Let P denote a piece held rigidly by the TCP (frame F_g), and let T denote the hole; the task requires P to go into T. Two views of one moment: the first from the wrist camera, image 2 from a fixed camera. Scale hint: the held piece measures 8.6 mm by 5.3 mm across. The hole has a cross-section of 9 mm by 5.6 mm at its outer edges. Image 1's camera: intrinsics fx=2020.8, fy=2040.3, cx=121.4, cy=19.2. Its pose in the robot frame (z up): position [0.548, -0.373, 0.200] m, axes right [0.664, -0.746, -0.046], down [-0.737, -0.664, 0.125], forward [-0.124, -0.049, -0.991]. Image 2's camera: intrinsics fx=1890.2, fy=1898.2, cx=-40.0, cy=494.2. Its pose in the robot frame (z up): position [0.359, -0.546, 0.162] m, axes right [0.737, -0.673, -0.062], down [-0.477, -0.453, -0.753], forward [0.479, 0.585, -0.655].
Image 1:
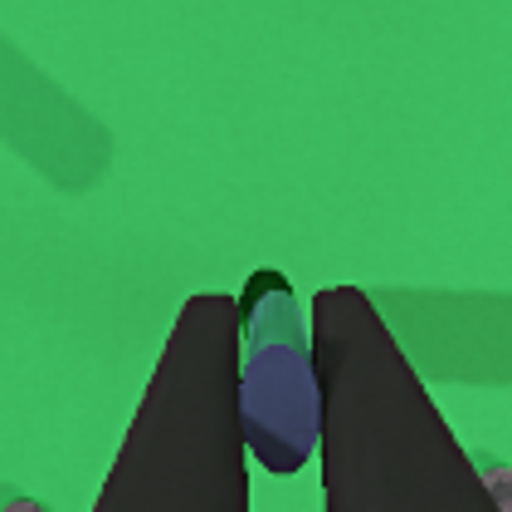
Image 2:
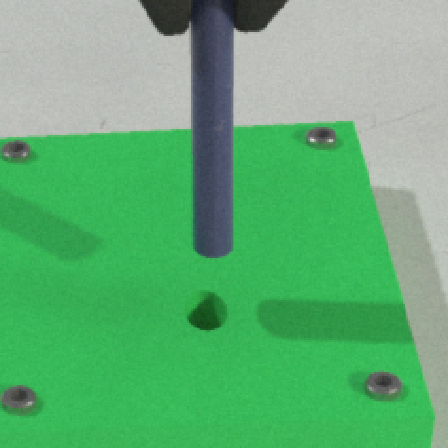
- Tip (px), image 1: (278, 339)
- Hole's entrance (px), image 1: (268, 314)
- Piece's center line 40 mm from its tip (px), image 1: (280, 398)
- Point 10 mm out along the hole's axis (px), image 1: (271, 344)
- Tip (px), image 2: (212, 244)
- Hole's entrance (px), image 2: (206, 310)
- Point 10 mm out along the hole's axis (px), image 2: (207, 246)
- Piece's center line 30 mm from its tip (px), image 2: (212, 13)
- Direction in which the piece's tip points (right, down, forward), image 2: [0.07, 0.86, 0.51]
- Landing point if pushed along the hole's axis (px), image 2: (210, 308)
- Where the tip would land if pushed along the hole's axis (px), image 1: (275, 309)

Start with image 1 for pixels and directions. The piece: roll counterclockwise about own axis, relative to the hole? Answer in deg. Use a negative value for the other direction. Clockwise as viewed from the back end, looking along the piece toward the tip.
-1

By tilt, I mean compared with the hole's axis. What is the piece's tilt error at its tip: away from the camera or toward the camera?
The tip is off by 10° away from the camera.

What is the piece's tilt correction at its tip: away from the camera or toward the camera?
The tip needs 10° toward the camera.

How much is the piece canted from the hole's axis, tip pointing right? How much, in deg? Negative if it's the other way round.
1

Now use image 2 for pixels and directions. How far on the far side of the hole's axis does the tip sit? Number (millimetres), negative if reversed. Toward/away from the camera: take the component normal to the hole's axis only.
0.5
